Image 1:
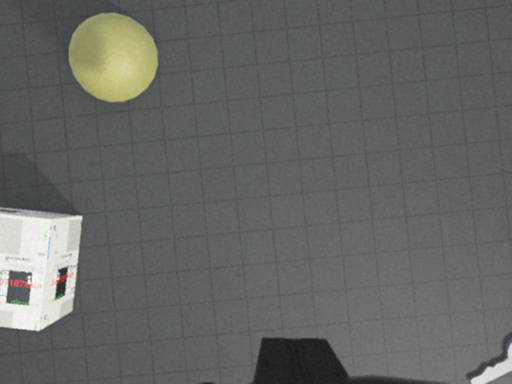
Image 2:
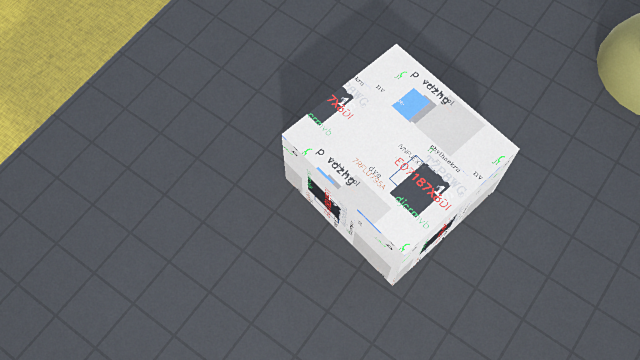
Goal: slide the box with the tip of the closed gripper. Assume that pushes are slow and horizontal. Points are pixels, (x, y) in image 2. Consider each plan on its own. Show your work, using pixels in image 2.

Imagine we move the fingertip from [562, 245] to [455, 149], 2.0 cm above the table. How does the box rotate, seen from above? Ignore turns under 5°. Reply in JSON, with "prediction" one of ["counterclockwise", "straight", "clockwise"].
Center of mass: [394, 164]
Looking along the push, its line passes 2.6 cm right of the center of mass.
Pushing on the right turns it counterclockwise.
Answer: {"prediction": "counterclockwise"}

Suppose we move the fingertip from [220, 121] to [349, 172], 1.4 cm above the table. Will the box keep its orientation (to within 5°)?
Center of mass: [394, 164]
Looking along the push, its line passes 0.8 cm right of the center of mass.
Pushing on the right turns it counterclockwise.
Answer: No

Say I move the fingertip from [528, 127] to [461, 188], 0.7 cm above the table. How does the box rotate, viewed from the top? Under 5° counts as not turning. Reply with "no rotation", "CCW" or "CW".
Center of mass: [394, 164]
Looking along the push, its line passes 2.5 cm left of the center of mass.
Pushing on the left turns it clockwise.
Answer: CW

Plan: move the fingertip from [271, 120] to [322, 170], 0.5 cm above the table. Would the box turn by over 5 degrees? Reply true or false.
Center of mass: [394, 164]
Looking along the push, its line passes 2.0 cm right of the center of mass.
Pushing on the right turns it counterclockwise.
Answer: true
